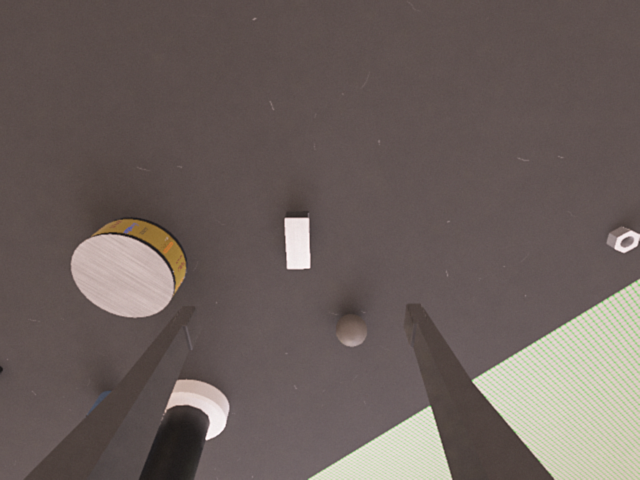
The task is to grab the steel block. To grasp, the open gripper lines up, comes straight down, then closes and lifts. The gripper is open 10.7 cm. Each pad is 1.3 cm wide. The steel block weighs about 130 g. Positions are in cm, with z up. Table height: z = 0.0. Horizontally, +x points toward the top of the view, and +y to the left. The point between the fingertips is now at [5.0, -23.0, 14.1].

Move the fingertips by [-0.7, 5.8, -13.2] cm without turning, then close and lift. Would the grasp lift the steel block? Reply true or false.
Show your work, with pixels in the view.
Open fingertips: [181, 224] and [302, 222]
Their height above the table: 0.8 cm
Way in: a finger hits the steel block at [303, 233].
Answer: false

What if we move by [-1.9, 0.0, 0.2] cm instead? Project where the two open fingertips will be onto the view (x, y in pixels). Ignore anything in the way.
[203, 348] and [401, 346]

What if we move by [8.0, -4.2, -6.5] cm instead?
[283, 135] and [466, 133]

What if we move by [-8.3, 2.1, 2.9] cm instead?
[170, 468] and [361, 466]

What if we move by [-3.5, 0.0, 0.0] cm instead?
[208, 365] and [397, 363]
